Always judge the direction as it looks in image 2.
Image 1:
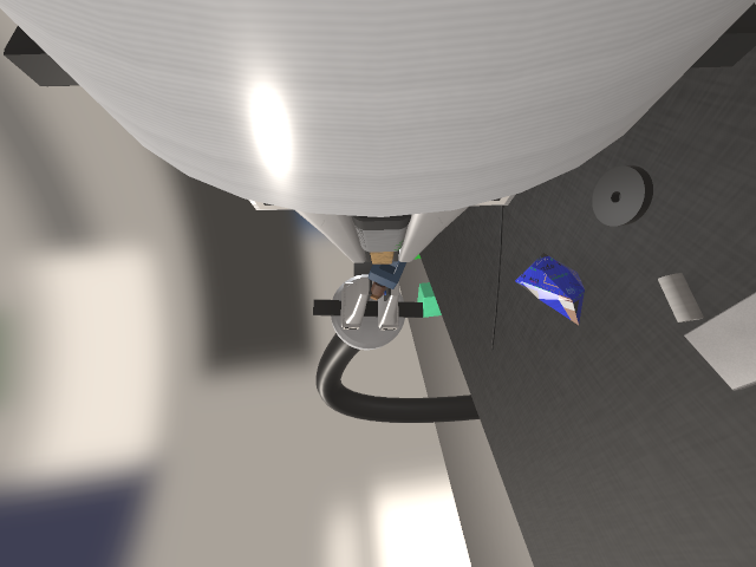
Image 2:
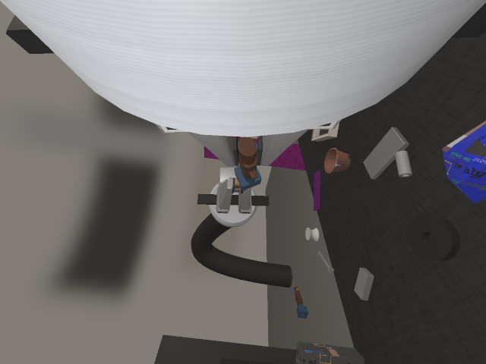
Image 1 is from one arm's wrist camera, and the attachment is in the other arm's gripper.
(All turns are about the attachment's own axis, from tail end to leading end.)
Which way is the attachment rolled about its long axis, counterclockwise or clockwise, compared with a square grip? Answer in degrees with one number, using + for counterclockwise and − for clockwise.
22.9

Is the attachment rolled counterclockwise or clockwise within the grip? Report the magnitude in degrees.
counterclockwise, 22.9 deg
